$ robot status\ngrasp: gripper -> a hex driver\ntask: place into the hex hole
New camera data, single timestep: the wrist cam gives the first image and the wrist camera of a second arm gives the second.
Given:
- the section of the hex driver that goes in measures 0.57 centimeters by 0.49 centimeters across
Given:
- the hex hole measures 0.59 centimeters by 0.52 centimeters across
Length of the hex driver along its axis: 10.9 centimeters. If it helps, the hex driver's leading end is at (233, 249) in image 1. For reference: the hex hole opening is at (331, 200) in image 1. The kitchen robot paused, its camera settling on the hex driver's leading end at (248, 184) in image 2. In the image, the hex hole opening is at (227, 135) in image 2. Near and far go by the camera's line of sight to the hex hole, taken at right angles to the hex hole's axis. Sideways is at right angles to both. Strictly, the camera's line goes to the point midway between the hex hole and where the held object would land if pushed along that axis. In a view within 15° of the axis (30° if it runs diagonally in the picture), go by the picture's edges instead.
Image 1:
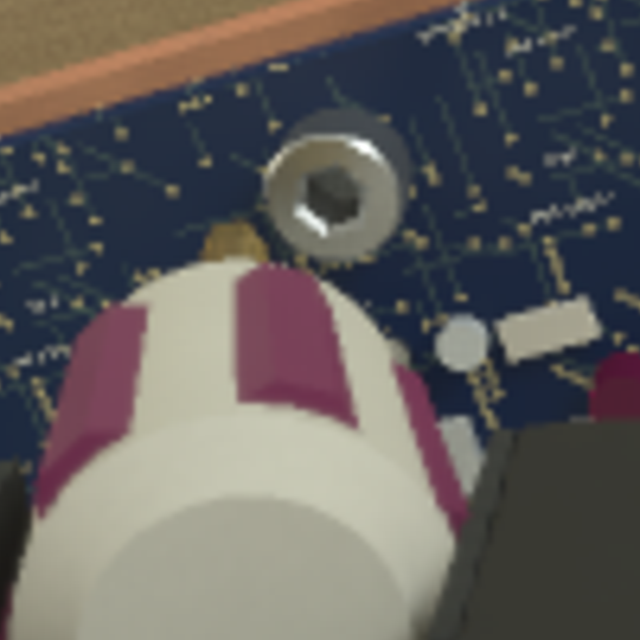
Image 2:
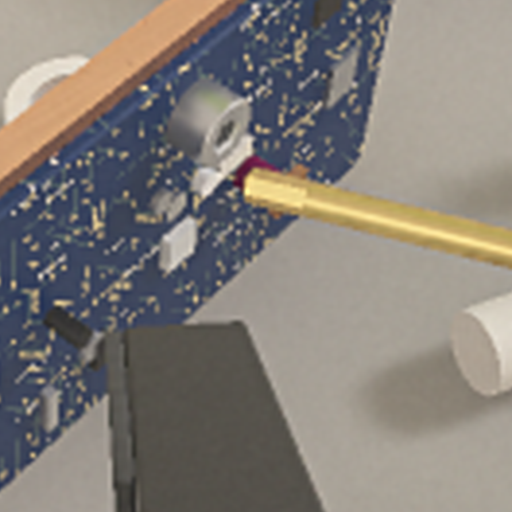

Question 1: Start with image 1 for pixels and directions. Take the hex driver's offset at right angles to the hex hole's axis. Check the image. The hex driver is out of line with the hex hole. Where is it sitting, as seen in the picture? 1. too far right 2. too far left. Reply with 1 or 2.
2

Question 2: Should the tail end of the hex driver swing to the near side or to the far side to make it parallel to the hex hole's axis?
far side

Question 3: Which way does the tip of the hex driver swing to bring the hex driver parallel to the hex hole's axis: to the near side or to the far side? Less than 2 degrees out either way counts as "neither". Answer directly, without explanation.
near side
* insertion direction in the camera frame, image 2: [-0.73, -0.52, 0.44]
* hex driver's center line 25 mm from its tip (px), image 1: (235, 302)

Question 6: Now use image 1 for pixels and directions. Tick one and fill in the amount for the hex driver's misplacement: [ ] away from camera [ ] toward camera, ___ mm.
Away from camera, 4 mm

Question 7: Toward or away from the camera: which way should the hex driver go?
Toward the camera
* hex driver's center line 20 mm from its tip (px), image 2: (371, 215)
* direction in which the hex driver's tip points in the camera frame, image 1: [-0.22, -0.20, 0.96]
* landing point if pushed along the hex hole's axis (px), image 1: (255, 209)

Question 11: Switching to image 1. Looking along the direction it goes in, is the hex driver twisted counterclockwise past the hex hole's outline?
No.
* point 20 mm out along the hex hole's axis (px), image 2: (327, 198)

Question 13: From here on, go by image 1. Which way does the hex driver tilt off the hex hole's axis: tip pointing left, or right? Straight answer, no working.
left

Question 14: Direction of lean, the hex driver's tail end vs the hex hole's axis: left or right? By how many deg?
5 degrees right
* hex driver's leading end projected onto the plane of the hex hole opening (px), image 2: (200, 154)
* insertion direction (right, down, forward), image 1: [0.01, -0.41, 0.91]
